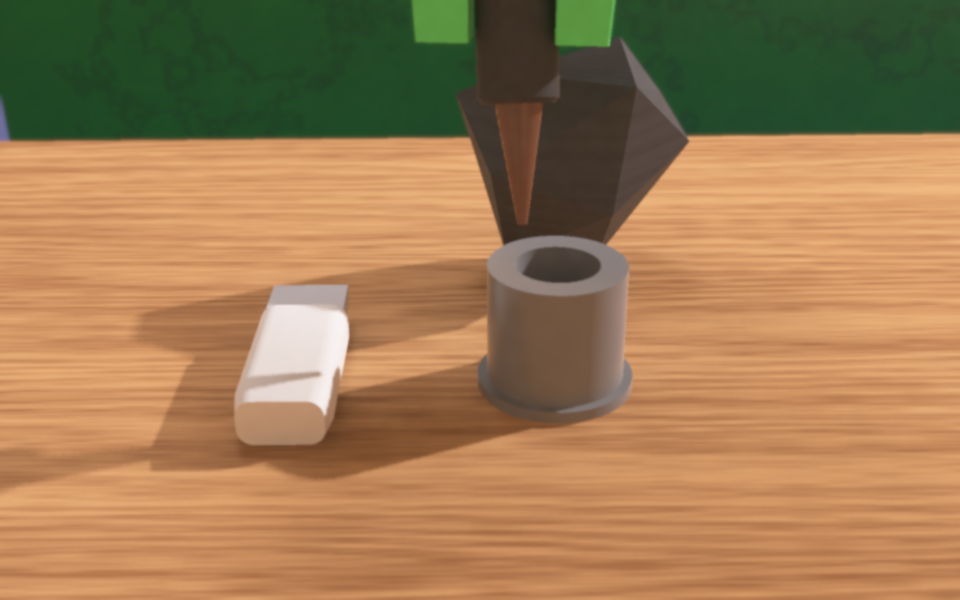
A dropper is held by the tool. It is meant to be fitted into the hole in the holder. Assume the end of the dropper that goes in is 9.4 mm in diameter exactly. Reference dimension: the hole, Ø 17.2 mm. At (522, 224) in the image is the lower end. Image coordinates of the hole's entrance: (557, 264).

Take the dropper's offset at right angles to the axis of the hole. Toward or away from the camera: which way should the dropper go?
Toward the camera
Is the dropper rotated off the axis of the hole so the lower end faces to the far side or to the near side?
Near side
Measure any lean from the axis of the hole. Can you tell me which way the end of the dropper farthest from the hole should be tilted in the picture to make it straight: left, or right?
Right
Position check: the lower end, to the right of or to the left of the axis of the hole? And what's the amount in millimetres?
Left, 7.2 mm
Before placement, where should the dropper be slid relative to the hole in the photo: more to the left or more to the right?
It should be slid more to the right.
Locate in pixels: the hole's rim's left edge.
(514, 263)
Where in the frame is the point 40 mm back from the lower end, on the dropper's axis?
(516, 16)
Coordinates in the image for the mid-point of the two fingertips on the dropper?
(513, 39)
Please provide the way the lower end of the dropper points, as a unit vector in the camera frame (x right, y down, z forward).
[0.03, 0.99, 0.16]
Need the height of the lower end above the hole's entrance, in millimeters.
7.5 mm
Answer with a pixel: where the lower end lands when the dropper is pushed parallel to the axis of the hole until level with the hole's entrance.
(521, 258)
